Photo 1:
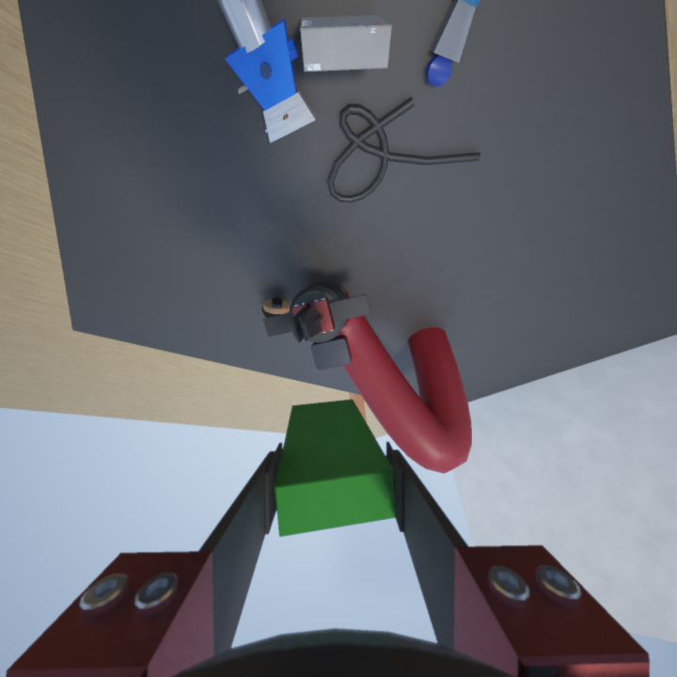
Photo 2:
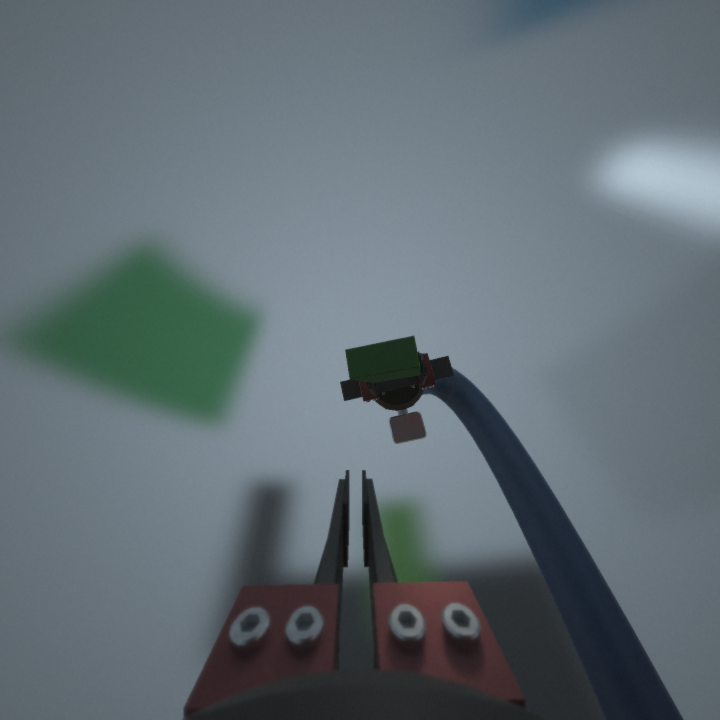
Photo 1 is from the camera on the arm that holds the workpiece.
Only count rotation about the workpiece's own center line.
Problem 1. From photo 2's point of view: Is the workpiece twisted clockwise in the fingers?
Yes

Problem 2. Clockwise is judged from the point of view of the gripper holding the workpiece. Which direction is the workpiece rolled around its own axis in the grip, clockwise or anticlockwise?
Anticlockwise

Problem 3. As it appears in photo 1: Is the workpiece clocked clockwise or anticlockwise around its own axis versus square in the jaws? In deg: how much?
Anticlockwise, 4°

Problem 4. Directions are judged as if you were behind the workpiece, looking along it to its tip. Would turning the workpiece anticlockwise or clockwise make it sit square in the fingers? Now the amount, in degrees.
Clockwise, 4°
